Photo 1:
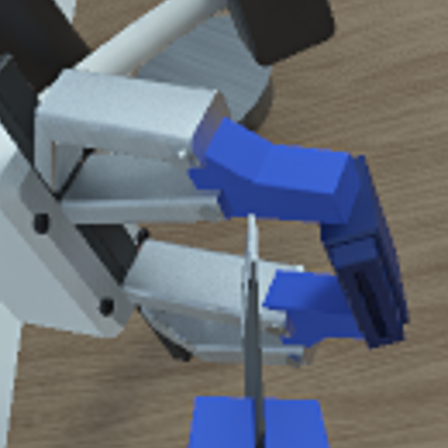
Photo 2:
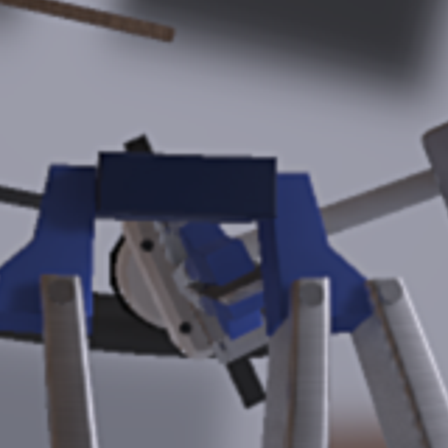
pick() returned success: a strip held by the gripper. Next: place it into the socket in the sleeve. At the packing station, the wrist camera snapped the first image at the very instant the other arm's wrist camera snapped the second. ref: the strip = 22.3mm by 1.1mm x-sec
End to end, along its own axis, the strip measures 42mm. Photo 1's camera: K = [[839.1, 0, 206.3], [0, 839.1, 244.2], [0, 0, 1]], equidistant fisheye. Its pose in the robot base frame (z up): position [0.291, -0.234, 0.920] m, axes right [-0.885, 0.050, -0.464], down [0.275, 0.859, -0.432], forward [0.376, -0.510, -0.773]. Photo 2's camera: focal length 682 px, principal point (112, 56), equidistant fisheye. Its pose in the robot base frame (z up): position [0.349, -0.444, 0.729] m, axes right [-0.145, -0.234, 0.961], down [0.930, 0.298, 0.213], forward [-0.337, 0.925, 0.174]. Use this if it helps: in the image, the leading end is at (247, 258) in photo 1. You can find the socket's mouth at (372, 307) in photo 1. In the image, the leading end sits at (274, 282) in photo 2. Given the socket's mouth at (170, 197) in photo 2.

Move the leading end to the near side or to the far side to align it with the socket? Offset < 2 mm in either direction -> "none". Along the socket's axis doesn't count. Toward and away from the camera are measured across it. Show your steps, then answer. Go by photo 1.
Leading end at (247, 258), socket at (372, 307)
Gap along the axis ≈ 0.1 mm
Pushed straight in, it lands at (247, 257)
Its miss has a component of 63.0 px to the near side
Scale that way ≈ 3.3 px/mm
Offset = 63.0 / 3.3 = 19.1 mm
=> far side

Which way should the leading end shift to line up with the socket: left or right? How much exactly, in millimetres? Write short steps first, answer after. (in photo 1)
Leading end at (247, 258), socket at (372, 307)
Gap along the axis ≈ 0.1 mm
Pushed straight in, it lands at (247, 257)
Its miss has a component of 119.0 px left
Scale that way ≈ 5.26 px/mm
Offset = 119.0 / 5.26 = 22.6 mm
=> 22.6 mm right

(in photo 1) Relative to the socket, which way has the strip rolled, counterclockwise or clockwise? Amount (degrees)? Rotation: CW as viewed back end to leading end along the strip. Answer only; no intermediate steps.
23 deg clockwise

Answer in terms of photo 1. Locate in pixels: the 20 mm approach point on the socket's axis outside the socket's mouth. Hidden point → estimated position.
(385, 393)

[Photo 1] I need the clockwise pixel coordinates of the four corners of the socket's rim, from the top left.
(353, 273), (364, 270), (389, 337), (379, 340)

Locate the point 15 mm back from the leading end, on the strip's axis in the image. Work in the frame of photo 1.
(250, 324)

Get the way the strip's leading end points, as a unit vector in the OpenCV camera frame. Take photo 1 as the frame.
[0.00, -0.75, 0.67]

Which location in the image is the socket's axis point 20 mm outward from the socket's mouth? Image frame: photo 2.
(160, 204)

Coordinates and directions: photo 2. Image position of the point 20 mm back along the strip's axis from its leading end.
(253, 279)

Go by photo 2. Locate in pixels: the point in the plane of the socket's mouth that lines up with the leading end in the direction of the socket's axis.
(275, 282)

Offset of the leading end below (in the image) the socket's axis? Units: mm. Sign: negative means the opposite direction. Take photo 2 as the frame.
19.0
